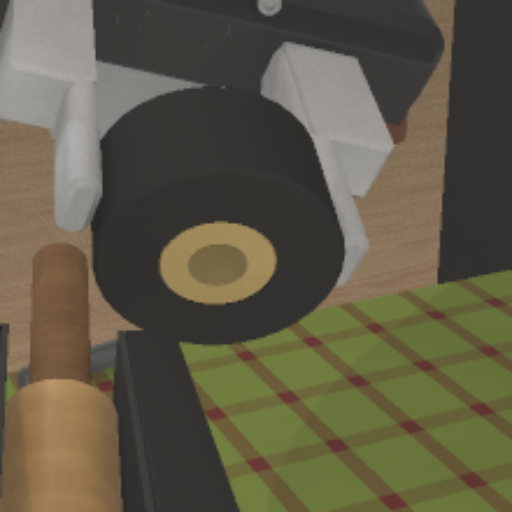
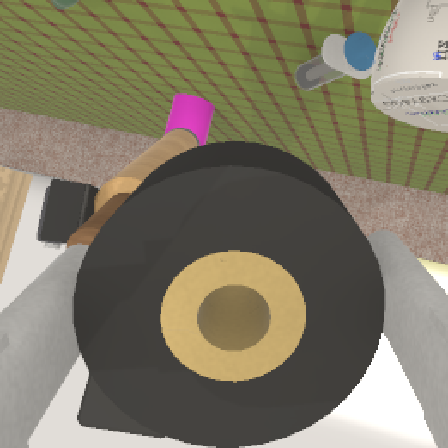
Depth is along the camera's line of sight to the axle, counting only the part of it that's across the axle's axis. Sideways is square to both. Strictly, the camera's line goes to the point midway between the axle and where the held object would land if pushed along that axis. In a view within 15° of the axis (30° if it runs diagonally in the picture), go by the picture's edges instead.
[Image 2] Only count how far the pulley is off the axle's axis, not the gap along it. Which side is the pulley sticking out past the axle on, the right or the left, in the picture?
right
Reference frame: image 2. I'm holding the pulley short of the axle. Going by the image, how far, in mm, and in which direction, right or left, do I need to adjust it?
22.9 mm, left
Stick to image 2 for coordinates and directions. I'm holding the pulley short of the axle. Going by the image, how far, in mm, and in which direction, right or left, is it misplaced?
22.9 mm, right
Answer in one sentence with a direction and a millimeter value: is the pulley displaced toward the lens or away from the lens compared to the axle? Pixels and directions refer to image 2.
It is displaced 11.8 mm toward the lens.
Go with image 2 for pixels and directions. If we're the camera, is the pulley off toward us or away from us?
toward us
